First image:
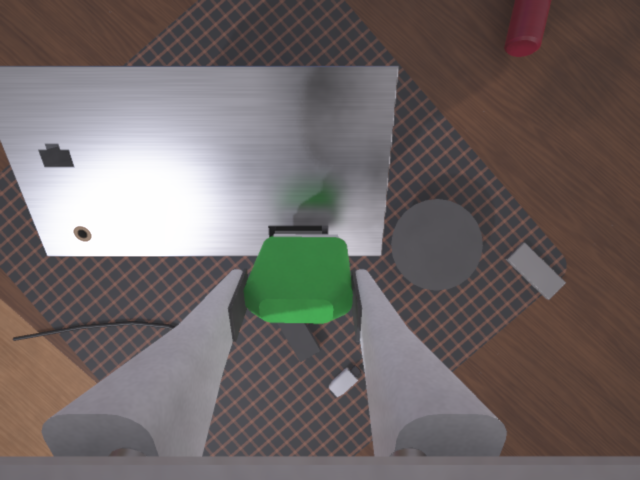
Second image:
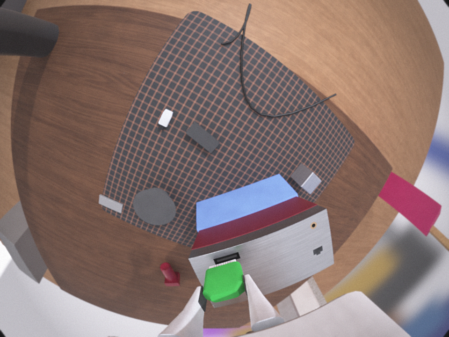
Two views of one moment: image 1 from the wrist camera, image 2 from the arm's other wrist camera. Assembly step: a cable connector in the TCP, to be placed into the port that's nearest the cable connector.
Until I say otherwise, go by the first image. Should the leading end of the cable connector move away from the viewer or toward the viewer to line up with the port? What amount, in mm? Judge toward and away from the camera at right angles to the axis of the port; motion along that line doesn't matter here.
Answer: 1.4 mm away
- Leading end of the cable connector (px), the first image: [306, 242]
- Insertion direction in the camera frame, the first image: [0.00, -0.43, 0.90]
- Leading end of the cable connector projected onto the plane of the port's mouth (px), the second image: [223, 260]
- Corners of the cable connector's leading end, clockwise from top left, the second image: [209, 266], [235, 259], [237, 265], [212, 272]
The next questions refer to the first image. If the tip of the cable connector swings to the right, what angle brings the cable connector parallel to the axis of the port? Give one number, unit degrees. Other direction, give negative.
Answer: -1.5
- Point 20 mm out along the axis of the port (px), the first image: [295, 256]
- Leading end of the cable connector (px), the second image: [223, 266]
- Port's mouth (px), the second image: [226, 258]
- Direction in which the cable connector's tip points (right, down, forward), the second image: [-0.03, 0.01, 1.00]
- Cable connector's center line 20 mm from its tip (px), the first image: [302, 267]
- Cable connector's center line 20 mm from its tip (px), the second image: [223, 278]
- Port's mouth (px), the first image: [298, 233]
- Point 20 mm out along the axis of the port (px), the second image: [227, 269]
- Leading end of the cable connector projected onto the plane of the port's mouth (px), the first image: [307, 232]
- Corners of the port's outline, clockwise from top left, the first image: [268, 225], [328, 225], [328, 242], [269, 242]
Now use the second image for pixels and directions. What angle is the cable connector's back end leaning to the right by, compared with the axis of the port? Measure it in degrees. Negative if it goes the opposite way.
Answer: +1.4
